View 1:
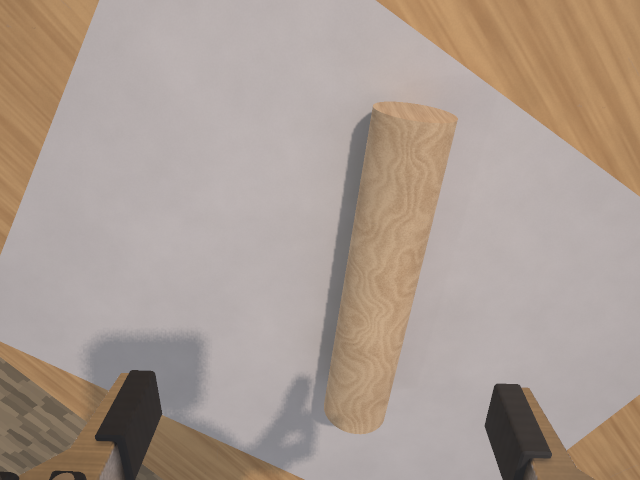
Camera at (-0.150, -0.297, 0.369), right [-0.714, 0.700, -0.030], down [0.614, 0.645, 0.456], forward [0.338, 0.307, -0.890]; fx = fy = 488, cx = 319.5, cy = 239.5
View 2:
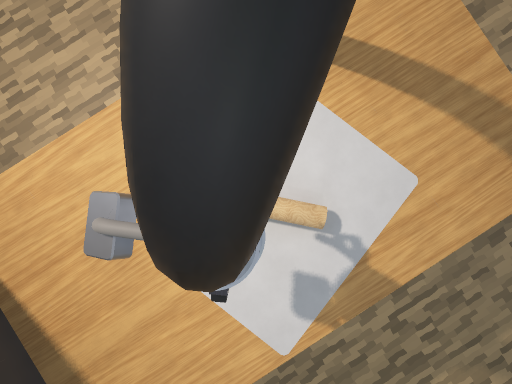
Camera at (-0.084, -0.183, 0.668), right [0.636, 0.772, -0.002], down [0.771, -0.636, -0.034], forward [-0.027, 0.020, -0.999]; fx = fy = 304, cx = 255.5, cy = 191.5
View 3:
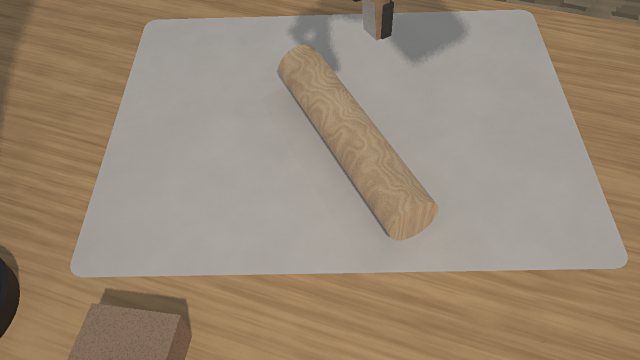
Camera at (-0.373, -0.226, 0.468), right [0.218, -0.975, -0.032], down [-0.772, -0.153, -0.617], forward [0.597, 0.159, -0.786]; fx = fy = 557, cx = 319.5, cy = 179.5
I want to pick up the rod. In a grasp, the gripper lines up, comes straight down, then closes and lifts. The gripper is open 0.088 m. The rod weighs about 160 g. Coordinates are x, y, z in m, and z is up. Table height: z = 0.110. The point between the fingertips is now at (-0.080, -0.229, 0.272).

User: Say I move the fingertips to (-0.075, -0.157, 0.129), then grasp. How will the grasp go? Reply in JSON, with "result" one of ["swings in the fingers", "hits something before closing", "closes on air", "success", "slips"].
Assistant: {"result": "success"}

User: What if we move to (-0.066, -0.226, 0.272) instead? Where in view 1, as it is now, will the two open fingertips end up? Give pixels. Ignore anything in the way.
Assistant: (138, 424) and (453, 436)

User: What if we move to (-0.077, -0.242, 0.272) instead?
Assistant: (112, 371) and (449, 384)

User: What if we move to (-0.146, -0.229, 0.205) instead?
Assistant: (338, 152) and (595, 159)

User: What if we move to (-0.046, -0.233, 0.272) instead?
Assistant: (78, 444) and (383, 456)

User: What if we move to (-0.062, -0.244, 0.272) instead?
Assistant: (74, 395) and (399, 407)
